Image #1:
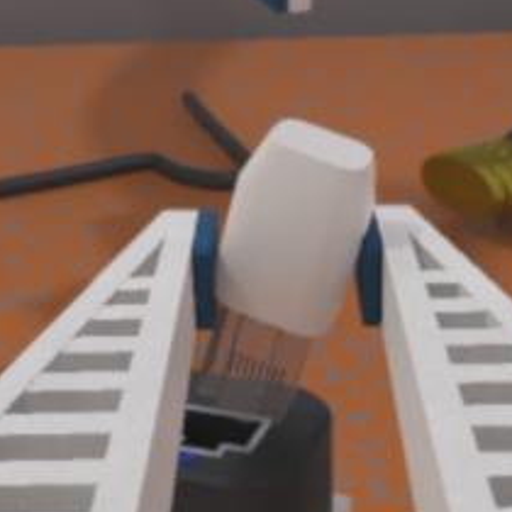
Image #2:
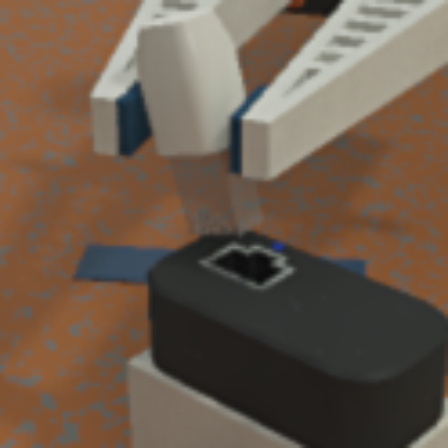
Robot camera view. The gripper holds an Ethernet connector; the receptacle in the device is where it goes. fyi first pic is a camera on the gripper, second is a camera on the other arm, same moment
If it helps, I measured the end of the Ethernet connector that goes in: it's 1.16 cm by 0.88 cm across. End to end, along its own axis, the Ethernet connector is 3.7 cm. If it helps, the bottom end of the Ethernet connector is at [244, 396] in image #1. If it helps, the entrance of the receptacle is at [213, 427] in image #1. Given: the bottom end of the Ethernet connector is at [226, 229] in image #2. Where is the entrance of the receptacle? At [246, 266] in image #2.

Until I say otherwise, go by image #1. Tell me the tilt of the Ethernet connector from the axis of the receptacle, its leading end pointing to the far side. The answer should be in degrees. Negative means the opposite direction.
8

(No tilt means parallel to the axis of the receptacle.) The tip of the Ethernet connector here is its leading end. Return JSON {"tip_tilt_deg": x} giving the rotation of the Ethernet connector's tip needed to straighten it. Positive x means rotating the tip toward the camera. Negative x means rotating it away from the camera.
{"tip_tilt_deg": 8}

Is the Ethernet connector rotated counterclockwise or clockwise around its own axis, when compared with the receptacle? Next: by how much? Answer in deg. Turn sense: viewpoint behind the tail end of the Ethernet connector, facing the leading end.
Counterclockwise, 3 degrees

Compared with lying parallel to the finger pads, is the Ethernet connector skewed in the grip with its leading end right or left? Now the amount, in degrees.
Left, 16 degrees

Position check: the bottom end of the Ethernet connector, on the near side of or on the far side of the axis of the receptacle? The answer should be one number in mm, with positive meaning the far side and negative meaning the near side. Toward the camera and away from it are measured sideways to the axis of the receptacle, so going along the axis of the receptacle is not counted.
-2

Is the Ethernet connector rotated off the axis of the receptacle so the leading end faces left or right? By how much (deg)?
Left, 16 degrees

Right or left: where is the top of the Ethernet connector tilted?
right

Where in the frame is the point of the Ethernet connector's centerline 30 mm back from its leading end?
[306, 195]

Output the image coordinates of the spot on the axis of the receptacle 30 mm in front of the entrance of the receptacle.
[202, 216]

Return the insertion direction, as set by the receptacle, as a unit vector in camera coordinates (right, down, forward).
[0.03, 0.91, 0.41]

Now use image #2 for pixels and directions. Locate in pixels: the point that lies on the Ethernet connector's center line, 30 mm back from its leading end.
[185, 58]

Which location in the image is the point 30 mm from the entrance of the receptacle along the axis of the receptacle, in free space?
[246, 104]

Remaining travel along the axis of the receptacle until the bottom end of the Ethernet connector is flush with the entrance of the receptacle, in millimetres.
6 mm

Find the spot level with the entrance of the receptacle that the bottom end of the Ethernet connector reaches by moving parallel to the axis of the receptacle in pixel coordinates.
[226, 257]

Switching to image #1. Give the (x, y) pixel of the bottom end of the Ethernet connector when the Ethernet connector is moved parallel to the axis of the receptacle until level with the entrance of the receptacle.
[245, 433]

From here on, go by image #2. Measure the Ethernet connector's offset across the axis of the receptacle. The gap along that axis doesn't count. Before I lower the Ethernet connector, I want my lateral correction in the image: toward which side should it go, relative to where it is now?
The right.
